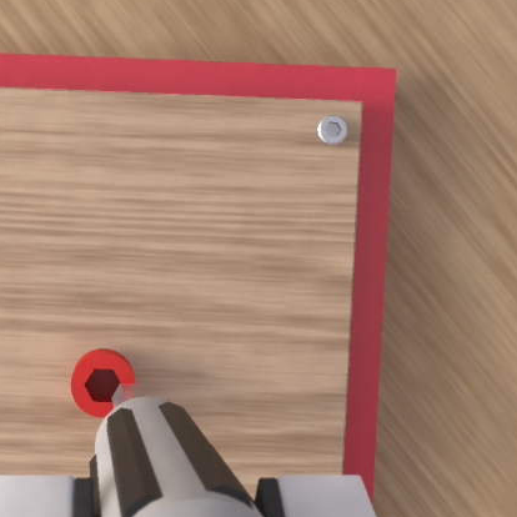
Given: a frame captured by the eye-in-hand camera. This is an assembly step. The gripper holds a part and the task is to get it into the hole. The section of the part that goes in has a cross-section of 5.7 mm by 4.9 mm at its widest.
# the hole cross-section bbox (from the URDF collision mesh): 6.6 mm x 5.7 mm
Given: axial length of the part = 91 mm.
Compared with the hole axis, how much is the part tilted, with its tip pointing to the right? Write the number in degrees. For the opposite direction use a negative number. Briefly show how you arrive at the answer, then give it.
Tip at (128, 397)
50 mm back along its center line: (152, 464)
If it were straight, that would be at (141, 471)
The difference has a component of 11.4 px to the right
At about 9.0 px/mm, that's 11.4 / 9.0 = 1.3 mm
Its back end leans asin(1.3 / 50) = 1° that way, so its tip points to the left
Answer: -1
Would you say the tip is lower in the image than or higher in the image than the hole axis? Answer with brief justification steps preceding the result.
Tip at (128, 397), hole at (103, 385)
Gap along the axis ≈ 2.2 mm
Pushed straight in, it lands at (127, 395)
Its miss has a component of 10.0 px toward the bottom of the picture
Scale that way ≈ 5.79 px/mm
Offset = 10.0 / 5.79 = 1.7 mm
Answer: lower
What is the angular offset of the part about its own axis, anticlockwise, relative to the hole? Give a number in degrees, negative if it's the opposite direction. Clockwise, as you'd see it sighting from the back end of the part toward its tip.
+2
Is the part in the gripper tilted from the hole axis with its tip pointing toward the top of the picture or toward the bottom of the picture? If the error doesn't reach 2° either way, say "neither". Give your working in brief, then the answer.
Tip at (128, 397)
50 mm back along its center line: (152, 464)
If it were straight, that would be at (141, 471)
The difference has a component of 7.1 px toward the top of the picture
At about 8.91 px/mm, that's 7.1 / 8.91 = 0.8 mm
Its back end leans asin(0.8 / 50) = 1° that way, so its tip points toward the bottom of the picture
Answer: neither
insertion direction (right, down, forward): [0.01, -0.04, 1.00]
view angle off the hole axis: 9°
